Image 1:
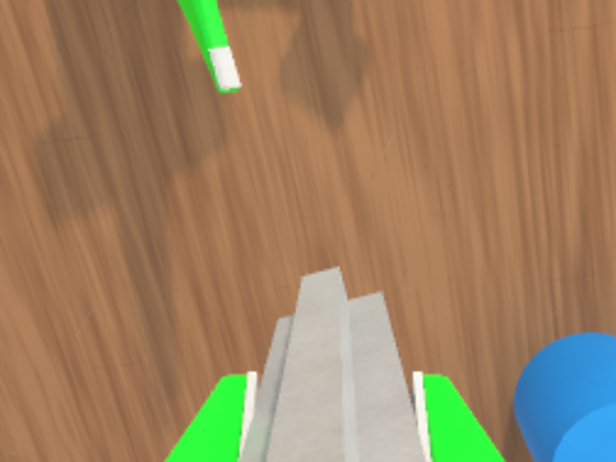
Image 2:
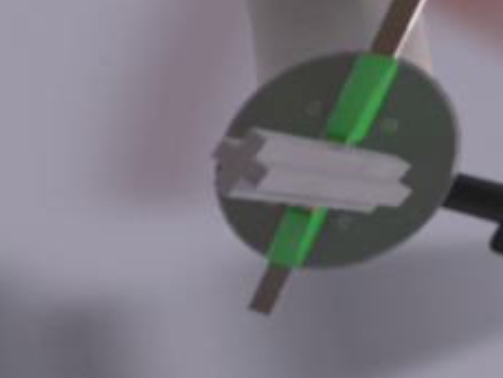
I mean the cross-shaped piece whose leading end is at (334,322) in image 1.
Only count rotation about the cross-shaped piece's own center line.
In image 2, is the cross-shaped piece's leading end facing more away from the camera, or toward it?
Toward
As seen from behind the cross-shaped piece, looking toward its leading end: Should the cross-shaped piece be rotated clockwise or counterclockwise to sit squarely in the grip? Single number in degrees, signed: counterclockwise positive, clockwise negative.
-15.0
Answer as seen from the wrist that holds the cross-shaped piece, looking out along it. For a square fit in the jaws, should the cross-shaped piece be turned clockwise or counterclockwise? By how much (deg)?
Clockwise, 15.0°
